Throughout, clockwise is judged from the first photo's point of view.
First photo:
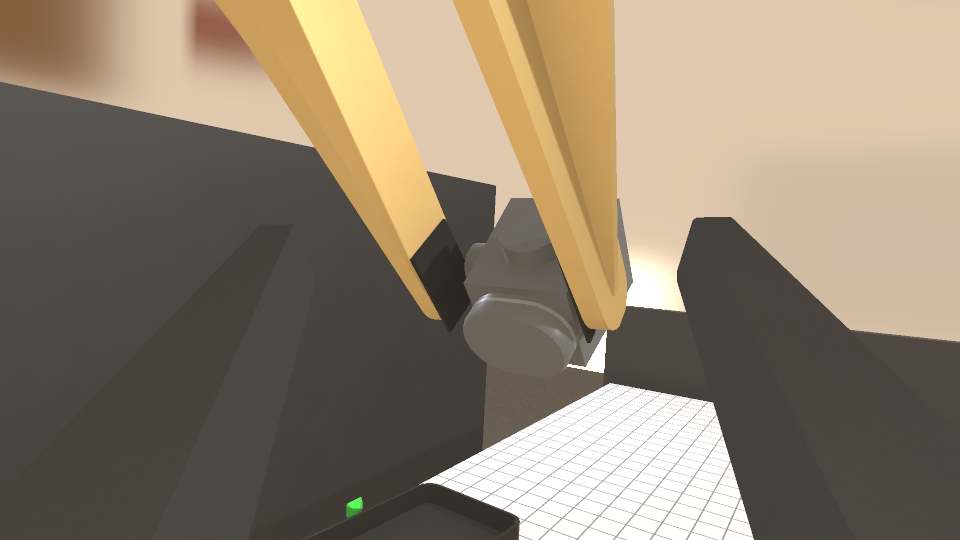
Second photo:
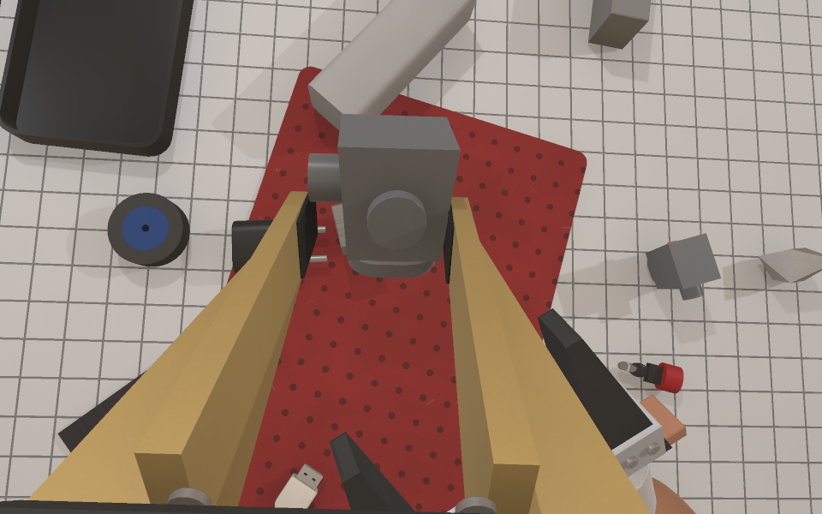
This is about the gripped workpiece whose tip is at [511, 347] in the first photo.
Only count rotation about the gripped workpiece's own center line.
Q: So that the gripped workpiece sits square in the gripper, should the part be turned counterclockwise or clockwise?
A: counterclockwise
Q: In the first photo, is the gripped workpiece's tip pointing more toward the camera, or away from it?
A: toward
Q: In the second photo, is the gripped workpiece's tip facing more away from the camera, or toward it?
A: away
